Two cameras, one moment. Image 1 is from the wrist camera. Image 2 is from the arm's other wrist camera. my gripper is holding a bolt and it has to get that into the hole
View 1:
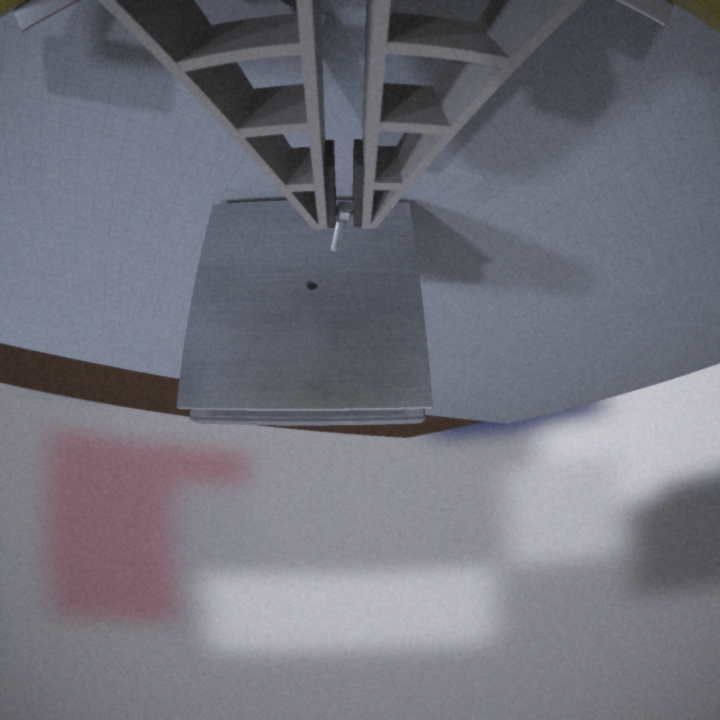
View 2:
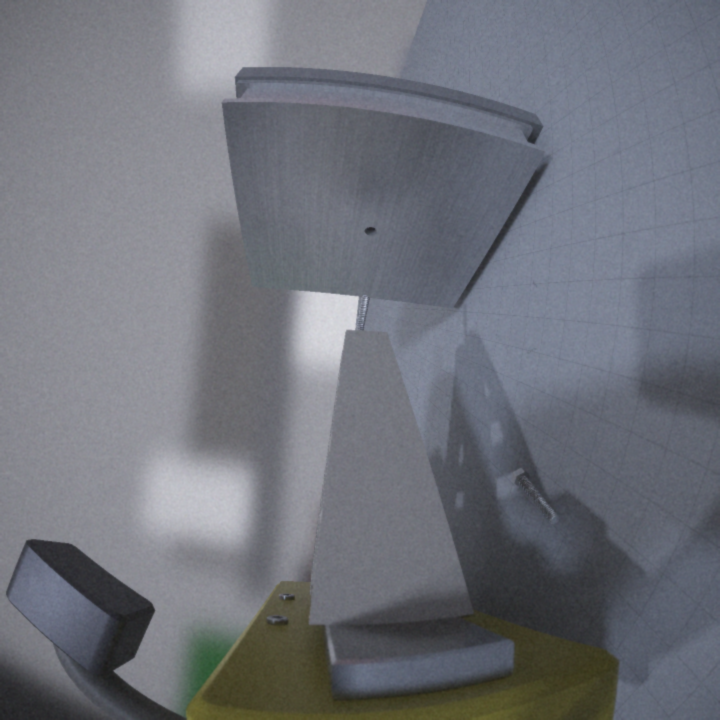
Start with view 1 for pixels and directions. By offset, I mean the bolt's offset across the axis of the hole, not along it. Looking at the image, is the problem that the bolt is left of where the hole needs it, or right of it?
It's right of it.

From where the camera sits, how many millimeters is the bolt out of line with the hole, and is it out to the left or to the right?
9 mm, to the right

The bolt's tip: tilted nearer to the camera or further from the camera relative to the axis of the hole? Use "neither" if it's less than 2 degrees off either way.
further

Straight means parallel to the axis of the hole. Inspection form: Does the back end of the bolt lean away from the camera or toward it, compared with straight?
The back end leans 7° toward the camera.

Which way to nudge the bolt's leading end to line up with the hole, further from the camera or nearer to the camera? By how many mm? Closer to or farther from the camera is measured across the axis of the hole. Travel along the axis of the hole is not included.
0 mm
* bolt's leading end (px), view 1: x=335, y=247
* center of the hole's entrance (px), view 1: x=312, y=284
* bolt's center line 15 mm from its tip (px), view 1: x=341, y=223
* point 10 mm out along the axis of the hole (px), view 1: x=311, y=270
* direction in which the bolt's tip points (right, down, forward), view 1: [-0.18, 0.22, 0.96]
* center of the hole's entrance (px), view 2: x=370, y=231
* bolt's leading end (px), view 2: x=365, y=297
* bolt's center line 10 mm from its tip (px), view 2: x=360, y=322
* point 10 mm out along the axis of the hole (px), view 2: x=369, y=251
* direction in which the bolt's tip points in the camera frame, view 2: [0.18, -0.93, 0.33]
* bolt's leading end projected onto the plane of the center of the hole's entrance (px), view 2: x=368, y=246
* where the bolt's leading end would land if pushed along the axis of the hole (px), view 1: x=334, y=284

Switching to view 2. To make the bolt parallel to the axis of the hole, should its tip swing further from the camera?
yes

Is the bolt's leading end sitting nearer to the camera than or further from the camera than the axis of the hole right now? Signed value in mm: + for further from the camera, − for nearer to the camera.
9

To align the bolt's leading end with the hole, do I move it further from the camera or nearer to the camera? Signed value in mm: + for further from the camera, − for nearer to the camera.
-9
